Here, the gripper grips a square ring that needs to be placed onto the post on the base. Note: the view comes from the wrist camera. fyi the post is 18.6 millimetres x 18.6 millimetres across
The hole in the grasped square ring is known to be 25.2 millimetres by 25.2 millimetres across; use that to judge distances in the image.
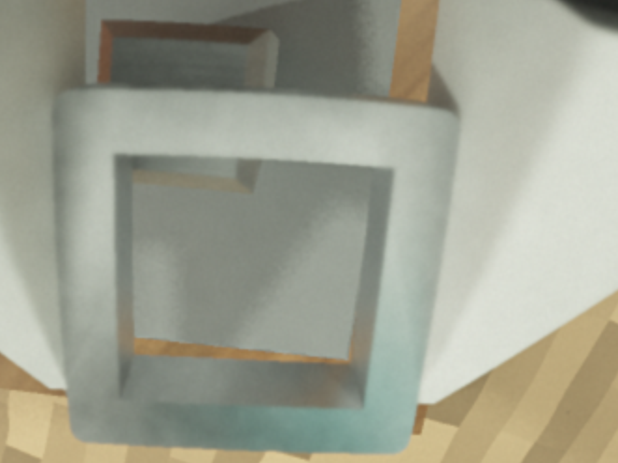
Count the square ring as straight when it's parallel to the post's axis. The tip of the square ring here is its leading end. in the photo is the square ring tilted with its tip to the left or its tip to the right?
left

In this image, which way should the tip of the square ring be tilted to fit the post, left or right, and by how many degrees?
Right, 4 degrees

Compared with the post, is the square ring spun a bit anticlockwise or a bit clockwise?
anticlockwise

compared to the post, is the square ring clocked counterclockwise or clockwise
counterclockwise

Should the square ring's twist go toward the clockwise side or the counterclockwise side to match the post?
clockwise

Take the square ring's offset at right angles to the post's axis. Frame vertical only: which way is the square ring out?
Toward the bottom

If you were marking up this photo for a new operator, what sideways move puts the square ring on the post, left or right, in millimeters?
Left, 8 mm

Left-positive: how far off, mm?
-8 mm

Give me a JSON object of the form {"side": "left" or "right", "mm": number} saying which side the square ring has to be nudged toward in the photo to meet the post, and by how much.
{"side": "left", "mm": 8}
